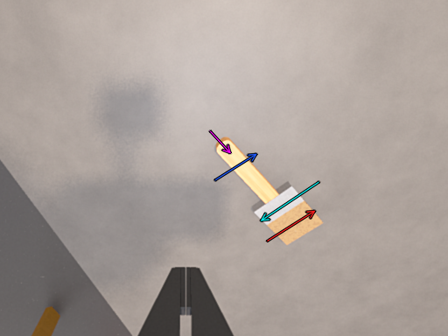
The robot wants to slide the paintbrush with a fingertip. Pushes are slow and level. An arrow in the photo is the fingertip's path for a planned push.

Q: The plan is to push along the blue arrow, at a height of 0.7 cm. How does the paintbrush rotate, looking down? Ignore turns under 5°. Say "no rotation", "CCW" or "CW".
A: CW
